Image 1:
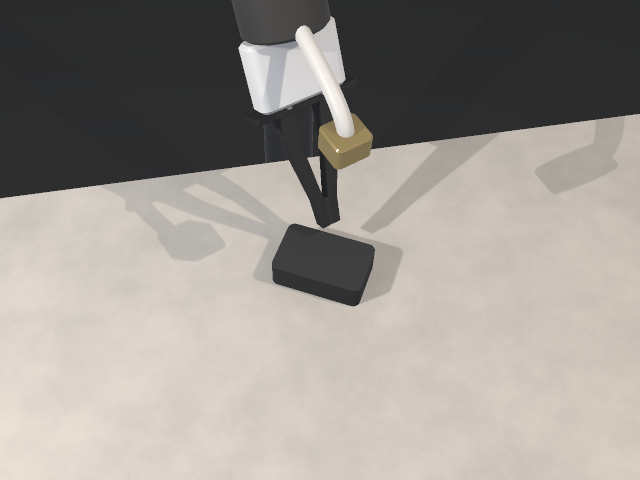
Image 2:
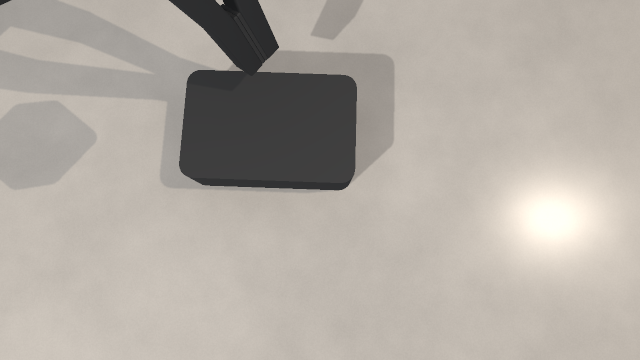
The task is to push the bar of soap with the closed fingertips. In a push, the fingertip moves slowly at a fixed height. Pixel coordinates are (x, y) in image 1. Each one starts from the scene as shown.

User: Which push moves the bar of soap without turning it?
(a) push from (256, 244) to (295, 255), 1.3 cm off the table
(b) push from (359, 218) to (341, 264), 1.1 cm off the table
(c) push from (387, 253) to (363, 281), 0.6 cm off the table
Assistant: (a)

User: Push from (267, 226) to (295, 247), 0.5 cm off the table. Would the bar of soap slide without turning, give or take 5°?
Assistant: Yes.
